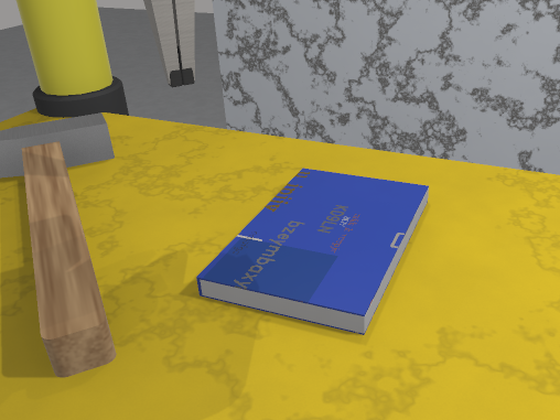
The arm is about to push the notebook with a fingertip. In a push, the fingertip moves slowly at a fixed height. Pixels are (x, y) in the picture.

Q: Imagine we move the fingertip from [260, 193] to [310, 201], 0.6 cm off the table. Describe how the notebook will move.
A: It slides, and turns clockwise by about 15° (seen from above).
